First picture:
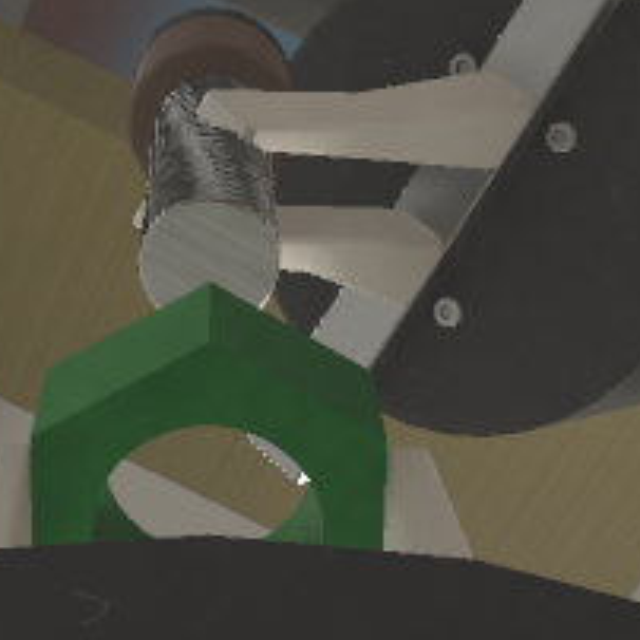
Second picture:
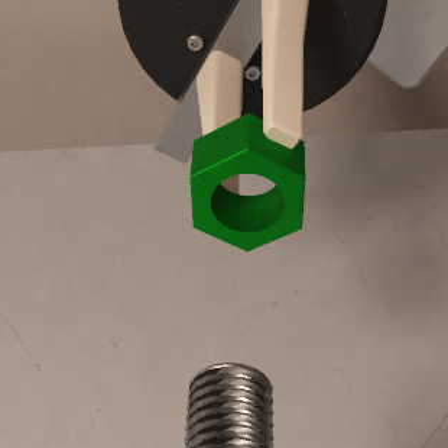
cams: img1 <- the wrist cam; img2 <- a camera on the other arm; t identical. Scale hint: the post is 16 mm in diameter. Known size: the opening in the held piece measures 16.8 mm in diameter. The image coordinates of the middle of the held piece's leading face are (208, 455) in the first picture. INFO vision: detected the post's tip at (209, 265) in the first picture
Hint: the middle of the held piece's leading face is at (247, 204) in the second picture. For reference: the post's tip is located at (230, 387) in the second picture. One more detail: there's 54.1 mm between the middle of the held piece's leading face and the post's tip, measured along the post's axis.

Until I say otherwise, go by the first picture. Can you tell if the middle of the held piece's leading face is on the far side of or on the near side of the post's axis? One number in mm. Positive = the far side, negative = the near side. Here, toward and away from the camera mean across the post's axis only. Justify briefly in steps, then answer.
The first picture: leading end at (208, 455), post at (209, 265)
The second picture: leading end at (247, 204), post at (230, 387)
Let g be the gap along the axis, d the offset away from the first picture's camera, and s the offset to the right in the first picture
s ≈ 0.3 mm
In the first picture it looks 15.2 mm out along the axis: 0.33 g + 0.94 d = 15.2
In the second picture it looks 41.8 mm out along the axis: 0.79 g + 0.29 d + 0.55 s = 41.8
Solving: g = 53.7 mm, d = -2.7 mm
Final answer: -2.7
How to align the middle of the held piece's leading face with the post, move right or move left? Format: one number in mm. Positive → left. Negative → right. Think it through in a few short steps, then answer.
Leading end at (208, 455), post at (209, 265)
Gap along the axis ≈ 54.1 mm
Pushed straight on, it lands at (211, 240)
Its miss has a component of 2.4 px right
Scale that way ≈ 9.22 px/mm
Offset = 2.4 / 9.22 = 0.3 mm
Final answer: 0.3
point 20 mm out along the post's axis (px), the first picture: (207, 332)
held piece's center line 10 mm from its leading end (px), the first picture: (208, 511)
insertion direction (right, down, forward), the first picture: [0.00, -0.27, 0.96]
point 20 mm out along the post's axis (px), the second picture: (232, 309)
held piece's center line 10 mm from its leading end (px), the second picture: (248, 176)
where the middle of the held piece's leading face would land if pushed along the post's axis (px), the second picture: (244, 391)
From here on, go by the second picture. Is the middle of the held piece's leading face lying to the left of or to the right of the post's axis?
right
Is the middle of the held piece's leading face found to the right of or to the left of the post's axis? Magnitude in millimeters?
right, 2.6 mm
